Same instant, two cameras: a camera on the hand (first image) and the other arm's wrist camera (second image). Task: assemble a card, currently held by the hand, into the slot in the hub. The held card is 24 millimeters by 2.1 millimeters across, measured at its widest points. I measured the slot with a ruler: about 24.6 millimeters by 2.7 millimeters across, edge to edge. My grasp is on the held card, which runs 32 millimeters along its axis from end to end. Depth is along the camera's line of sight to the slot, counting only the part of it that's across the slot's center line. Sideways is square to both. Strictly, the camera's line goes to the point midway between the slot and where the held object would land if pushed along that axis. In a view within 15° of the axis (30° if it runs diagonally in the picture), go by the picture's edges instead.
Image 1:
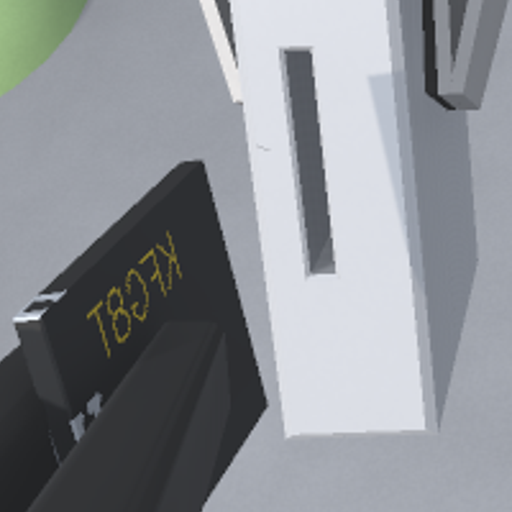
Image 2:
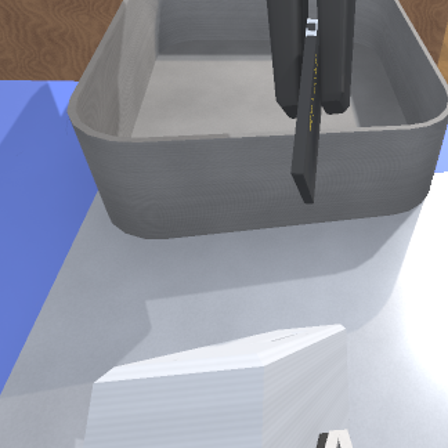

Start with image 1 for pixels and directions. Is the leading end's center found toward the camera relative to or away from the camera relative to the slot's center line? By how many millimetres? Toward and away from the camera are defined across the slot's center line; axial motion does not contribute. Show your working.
Image 1: leading end at (226, 286), slot at (310, 166)
Image 2: leading end at (303, 191), slot at (283, 335)
Let g be the gap along the axis, d the offset away from image 1's camera, and s the offset to the right in image 1
s ≈ -1.1 mm
In image 1 it looks 12.9 mm out along the axis: 0.38 g + 0.93 d + 0.01 s = 12.9
In image 2 it looks 25.2 mm out along the axis: 1.0 g + 0.03 d + 0.03 s = 25.2
Solving: g = 25.1 mm, d = 3.6 mm
=> Away, 3.6 mm

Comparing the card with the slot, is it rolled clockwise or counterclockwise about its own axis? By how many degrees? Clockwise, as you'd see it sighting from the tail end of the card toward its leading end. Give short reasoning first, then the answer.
Across its leading end, its midline runs from (192, 160) to (258, 405)
Matched to the slot, that would run from (208, 159) to (242, 406)
So it's rolled about 7° counterclockwise
=> Counterclockwise, 7 deg

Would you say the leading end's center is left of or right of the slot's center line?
Left

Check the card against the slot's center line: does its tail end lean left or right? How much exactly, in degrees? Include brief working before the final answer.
Leading end at (226, 286)
10 mm back along its center line: (186, 335)
If it were straight, that would be at (197, 334)
The difference has a component of 9.5 px left
At about 12.33 px/mm, that's 9.5 / 12.33 = 0.8 mm
Its tail end leans asin(0.8 / 10) = 5° that way, so its leading end points right
=> Left, 5 deg

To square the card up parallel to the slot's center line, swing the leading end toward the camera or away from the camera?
Away

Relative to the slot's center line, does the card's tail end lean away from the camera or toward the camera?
Away

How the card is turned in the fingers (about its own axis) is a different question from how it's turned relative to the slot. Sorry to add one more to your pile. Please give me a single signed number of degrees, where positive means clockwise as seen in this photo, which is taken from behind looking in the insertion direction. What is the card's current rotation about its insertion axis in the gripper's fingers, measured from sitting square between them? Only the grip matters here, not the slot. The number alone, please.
-10

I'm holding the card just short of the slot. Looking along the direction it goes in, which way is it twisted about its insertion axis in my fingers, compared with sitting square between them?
Counterclockwise
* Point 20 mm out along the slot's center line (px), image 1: (268, 238)
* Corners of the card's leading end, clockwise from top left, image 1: (180, 161), (203, 158), (269, 404), (247, 406)
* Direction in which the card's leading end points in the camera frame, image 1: [0.08, -0.35, 0.93]
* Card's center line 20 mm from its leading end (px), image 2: (312, 98)
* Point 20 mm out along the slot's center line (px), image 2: (284, 216)
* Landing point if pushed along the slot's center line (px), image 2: (304, 333)
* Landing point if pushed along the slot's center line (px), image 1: (283, 189)

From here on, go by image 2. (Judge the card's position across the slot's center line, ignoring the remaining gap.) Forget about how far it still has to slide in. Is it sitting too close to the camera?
No

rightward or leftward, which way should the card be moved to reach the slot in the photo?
leftward

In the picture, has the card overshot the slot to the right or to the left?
It has overshot to the right.
